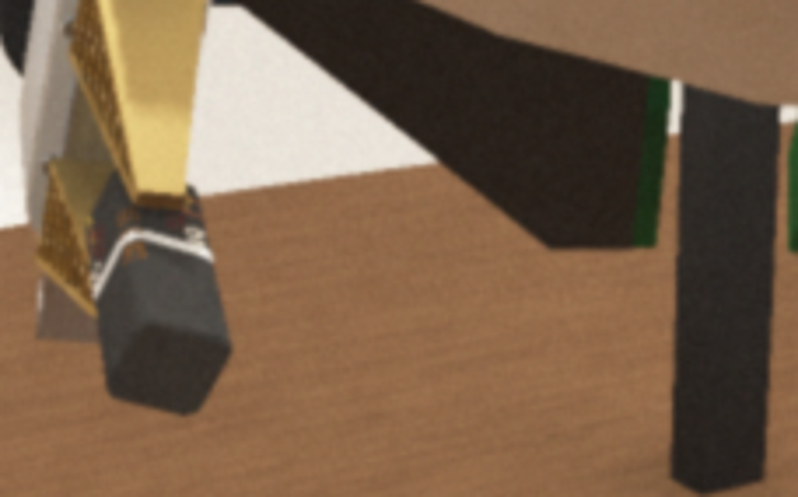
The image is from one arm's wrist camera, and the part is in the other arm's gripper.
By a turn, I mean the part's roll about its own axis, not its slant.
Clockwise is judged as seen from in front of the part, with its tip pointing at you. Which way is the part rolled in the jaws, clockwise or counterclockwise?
Clockwise
